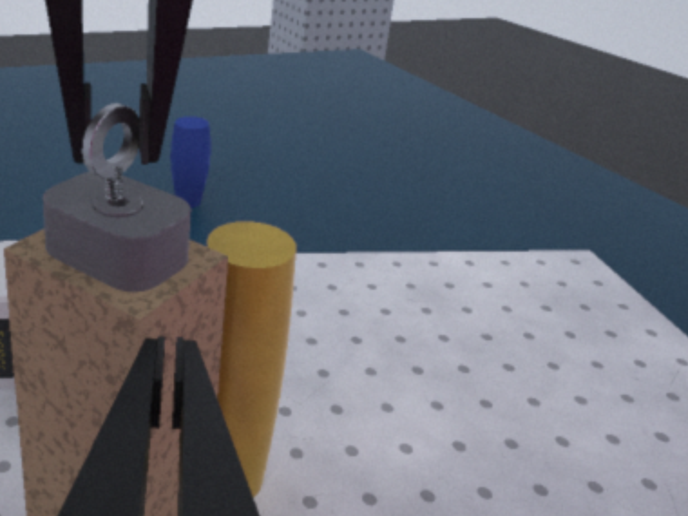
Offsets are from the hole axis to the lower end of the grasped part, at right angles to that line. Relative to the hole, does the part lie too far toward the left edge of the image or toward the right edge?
It lies too far toward the left edge.
